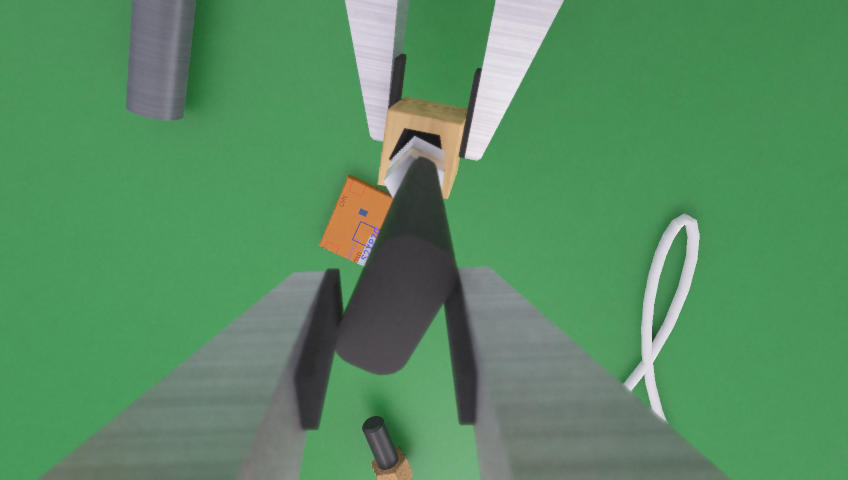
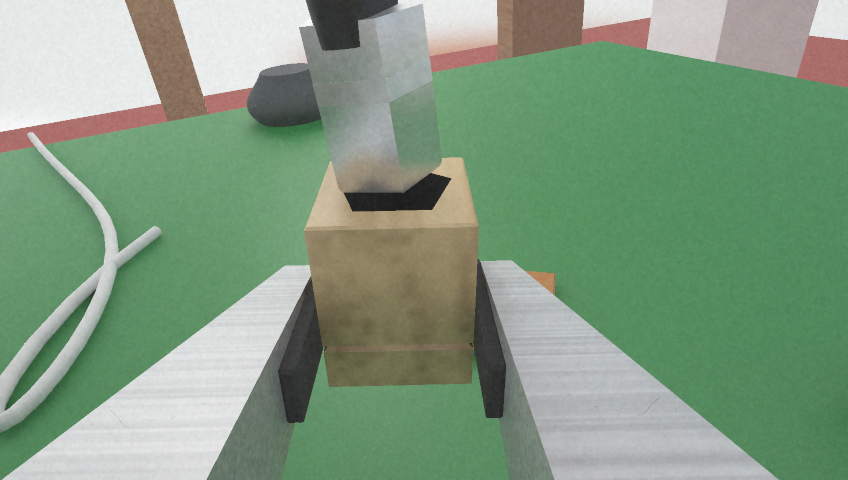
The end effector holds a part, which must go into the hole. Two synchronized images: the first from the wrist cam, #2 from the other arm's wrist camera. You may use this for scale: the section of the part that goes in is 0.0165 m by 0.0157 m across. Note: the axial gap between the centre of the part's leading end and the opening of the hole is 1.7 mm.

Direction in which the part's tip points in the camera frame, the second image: [0.14, 0.85, 0.51]
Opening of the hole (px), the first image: [418, 155]
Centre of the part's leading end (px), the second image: [387, 173]
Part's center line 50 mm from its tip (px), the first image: [408, 225]
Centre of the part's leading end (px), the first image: [419, 162]

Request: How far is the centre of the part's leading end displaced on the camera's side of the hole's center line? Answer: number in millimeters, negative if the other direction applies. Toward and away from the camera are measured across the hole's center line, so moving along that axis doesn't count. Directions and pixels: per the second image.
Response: -1.6

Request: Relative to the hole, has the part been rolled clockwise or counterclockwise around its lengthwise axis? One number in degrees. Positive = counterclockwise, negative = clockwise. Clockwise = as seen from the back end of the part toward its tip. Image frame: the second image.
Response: -17

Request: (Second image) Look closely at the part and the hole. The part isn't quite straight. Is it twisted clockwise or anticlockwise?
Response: clockwise

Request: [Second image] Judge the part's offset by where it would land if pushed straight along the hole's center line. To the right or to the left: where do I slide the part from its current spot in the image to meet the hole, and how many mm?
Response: To the right, 0.9 mm

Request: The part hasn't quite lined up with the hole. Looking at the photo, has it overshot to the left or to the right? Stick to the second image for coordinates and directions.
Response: It has overshot to the left.
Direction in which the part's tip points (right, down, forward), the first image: [0.05, -0.41, 0.91]
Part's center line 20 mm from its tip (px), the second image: [362, 37]
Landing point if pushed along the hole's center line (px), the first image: [420, 161]
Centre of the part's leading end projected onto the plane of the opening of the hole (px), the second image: [388, 183]
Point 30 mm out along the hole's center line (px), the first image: [398, 184]
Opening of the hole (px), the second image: [394, 187]
